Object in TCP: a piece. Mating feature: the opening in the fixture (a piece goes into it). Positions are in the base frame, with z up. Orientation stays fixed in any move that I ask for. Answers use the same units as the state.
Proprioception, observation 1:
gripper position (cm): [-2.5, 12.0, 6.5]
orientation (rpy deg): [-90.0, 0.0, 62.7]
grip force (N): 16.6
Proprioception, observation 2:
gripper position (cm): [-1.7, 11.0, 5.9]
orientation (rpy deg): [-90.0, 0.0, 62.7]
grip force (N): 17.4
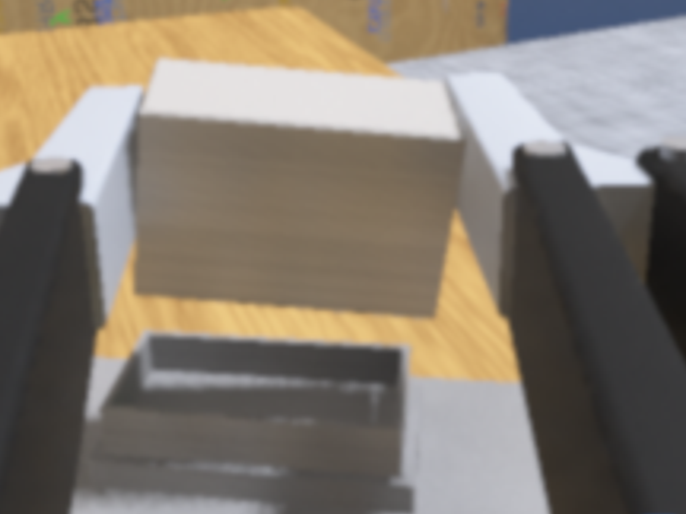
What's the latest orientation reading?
[-90.0, 0.0, 62.7]
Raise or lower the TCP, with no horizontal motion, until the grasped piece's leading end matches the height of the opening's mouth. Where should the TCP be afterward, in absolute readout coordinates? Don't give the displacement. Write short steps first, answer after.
Now at [-1.7, 11.0, 5.9]
Move by [0.0, 0.0, -2.0]
x: -1.7 + 0.0 = -1.7
y: 11.0 + 0.0 = 11.0
z: 5.9 - 2.0 = 3.9
So: [-1.7, 11.0, 3.9]
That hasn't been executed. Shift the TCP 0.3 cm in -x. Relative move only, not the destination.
[-0.3, 0.0, 0.0]
